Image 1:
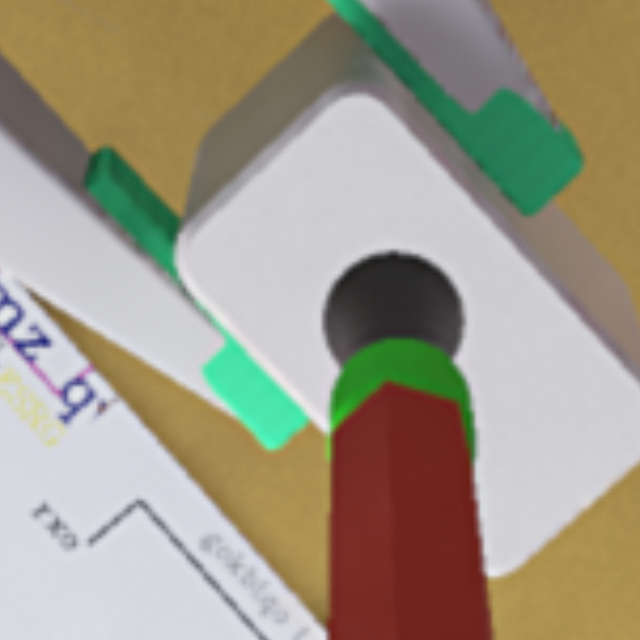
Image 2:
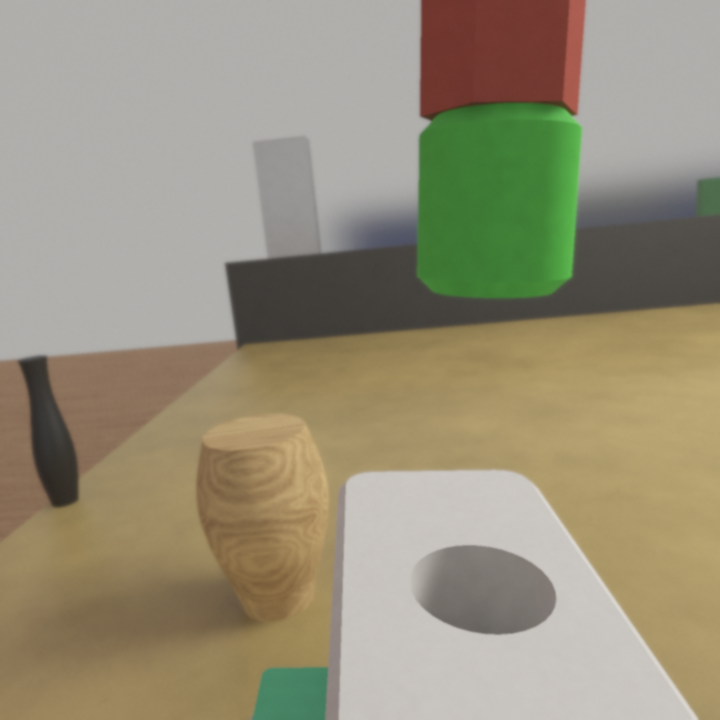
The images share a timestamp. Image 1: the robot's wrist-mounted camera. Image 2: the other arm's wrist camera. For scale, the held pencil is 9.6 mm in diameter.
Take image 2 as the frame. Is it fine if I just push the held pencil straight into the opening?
Yes. It's lined up and straight, so guide it straight in.
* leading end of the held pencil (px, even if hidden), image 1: [400, 405]
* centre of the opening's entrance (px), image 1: [393, 322]
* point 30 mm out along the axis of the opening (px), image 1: [399, 442]
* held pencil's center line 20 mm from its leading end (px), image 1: [405, 496]
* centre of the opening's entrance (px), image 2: [481, 584]
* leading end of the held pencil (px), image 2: [491, 290]
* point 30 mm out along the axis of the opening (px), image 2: [500, 152]
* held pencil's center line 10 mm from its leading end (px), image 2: [498, 125]
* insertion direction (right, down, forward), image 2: [0.01, 0.97, 0.23]
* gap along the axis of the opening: 21.6 mm
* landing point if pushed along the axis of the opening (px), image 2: [478, 583]
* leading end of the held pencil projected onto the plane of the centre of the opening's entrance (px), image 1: [396, 321]
